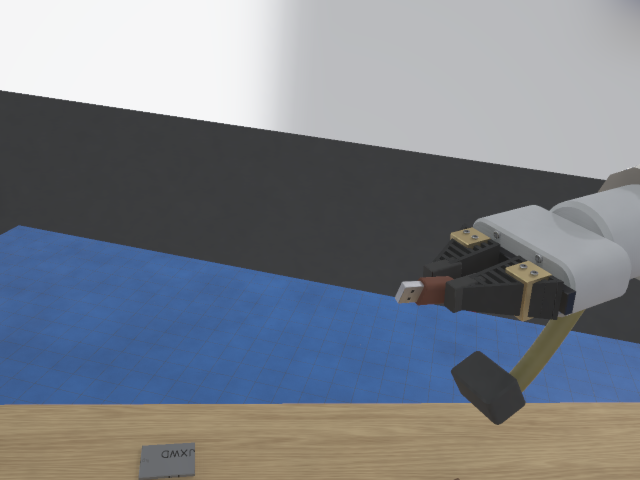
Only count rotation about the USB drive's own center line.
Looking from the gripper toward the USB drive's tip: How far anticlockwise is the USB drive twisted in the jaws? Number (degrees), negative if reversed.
+15
